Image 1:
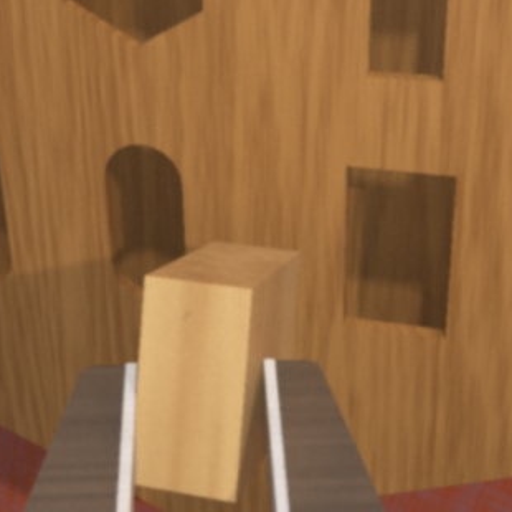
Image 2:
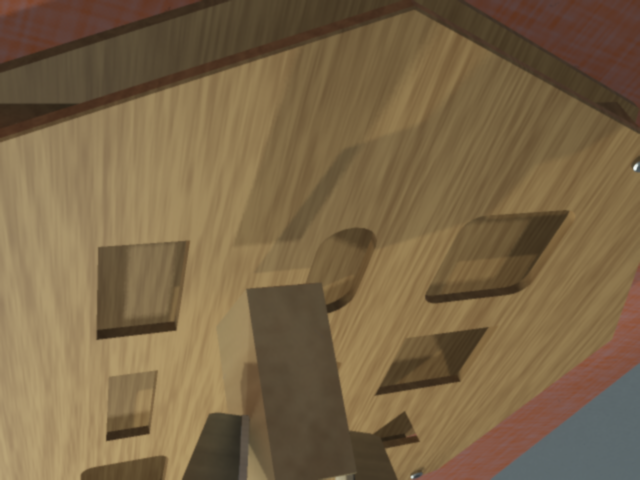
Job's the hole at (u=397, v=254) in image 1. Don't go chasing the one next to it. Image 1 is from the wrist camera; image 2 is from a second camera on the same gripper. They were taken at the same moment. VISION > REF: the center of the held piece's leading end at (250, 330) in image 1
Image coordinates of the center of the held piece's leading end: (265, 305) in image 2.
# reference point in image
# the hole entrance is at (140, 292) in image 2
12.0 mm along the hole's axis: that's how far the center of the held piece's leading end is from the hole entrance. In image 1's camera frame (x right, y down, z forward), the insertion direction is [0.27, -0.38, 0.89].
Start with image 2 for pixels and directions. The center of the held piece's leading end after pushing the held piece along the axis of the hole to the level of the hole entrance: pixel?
(249, 254)
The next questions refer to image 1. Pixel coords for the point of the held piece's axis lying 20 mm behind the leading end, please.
(213, 365)
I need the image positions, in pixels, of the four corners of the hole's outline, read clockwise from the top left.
(346, 166), (456, 176), (445, 339), (343, 325)
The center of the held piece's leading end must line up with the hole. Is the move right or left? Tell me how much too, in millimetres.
17 mm right
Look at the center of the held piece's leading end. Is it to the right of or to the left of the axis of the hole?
Left
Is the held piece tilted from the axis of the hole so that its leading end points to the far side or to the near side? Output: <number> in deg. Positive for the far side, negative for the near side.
21.3
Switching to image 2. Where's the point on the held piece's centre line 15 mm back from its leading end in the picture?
(278, 389)
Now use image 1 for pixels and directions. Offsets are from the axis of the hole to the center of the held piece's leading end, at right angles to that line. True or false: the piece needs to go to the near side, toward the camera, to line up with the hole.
True
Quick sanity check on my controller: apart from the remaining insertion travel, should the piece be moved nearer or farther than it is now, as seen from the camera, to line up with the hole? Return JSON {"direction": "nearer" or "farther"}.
{"direction": "nearer"}
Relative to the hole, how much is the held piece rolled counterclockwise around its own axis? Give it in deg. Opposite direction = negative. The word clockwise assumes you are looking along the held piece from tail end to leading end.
0.0
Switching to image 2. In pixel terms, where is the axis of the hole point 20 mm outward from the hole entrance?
(158, 384)
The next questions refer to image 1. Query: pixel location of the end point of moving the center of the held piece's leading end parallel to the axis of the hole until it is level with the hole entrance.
(269, 286)
